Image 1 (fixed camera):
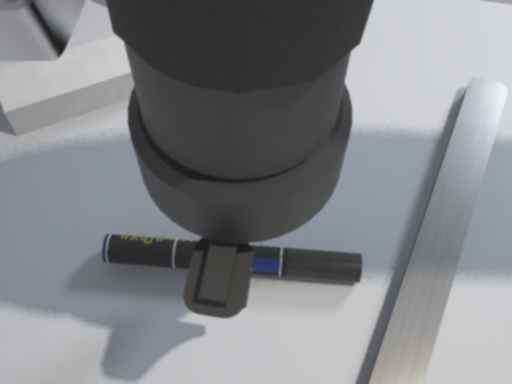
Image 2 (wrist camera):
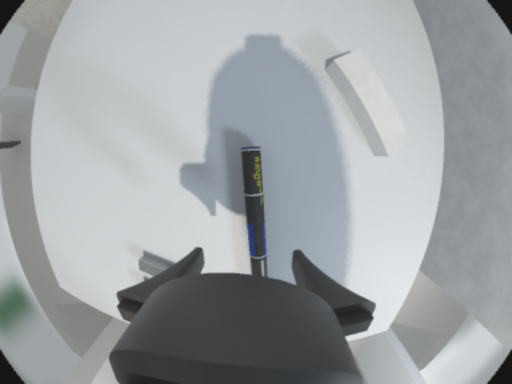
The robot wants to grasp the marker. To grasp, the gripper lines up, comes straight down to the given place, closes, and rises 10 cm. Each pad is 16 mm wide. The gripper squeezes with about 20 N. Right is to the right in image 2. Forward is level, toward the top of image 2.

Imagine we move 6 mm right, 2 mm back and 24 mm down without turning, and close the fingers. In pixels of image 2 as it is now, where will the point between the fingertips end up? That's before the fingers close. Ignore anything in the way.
(257, 245)

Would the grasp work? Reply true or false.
false

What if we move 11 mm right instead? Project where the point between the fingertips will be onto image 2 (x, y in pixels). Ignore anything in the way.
(262, 259)

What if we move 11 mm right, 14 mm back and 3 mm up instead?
(262, 277)

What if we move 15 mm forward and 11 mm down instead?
(248, 232)

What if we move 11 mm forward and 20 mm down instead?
(249, 233)

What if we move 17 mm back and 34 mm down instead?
(249, 255)

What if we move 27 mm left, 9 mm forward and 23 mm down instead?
(215, 233)
